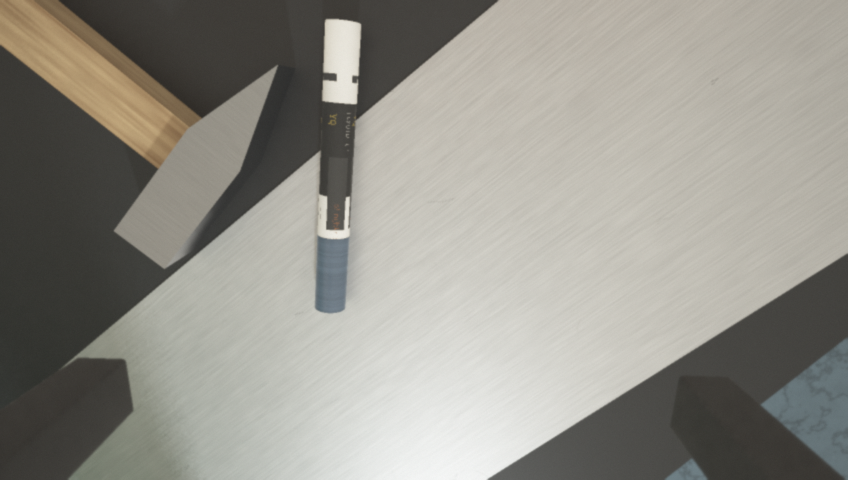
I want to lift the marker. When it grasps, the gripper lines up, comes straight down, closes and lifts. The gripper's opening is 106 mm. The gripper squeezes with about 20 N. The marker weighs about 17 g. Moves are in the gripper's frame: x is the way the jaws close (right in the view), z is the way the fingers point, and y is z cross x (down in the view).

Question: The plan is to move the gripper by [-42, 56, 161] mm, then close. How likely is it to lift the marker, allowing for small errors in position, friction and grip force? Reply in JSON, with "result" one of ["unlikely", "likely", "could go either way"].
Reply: {"result": "unlikely"}

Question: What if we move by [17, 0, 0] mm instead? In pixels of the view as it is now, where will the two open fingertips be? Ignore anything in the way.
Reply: [214, 388] and [761, 405]
